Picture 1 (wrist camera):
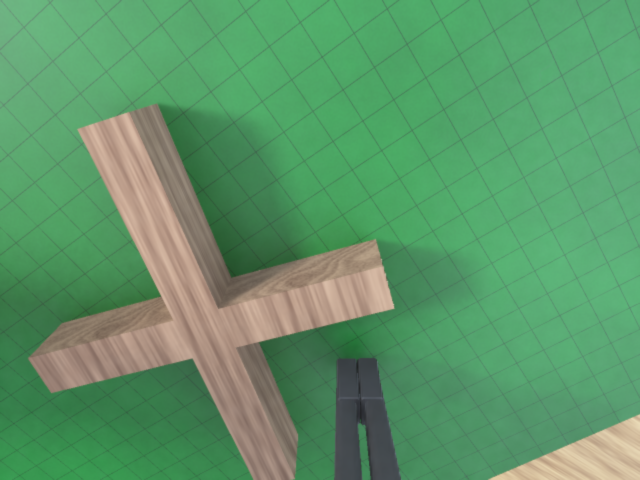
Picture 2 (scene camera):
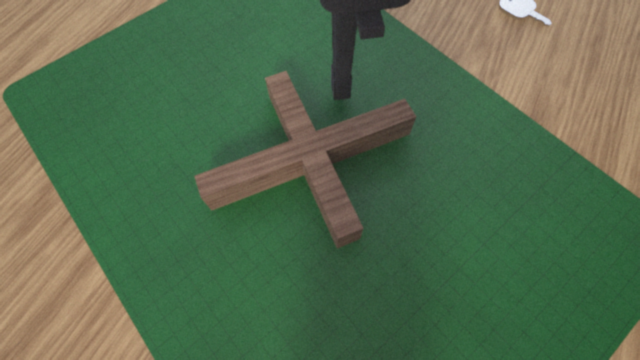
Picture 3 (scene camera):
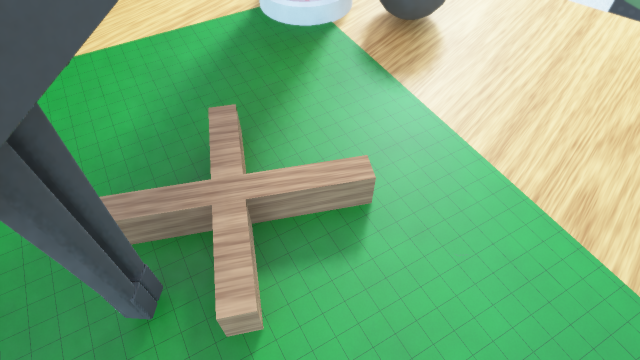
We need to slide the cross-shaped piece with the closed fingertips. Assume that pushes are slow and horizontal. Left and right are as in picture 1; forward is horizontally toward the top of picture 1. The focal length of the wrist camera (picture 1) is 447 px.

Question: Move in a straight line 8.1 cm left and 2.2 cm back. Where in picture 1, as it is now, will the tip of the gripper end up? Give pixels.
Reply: (171, 409)

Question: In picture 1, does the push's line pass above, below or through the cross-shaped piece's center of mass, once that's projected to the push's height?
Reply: Below it

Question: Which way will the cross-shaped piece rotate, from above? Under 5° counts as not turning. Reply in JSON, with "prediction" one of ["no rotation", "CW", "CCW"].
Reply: {"prediction": "CW"}

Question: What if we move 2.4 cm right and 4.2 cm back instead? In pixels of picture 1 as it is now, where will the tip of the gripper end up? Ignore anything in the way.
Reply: (407, 445)

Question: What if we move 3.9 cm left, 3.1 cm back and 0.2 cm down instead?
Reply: (267, 422)

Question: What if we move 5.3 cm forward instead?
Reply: (361, 255)
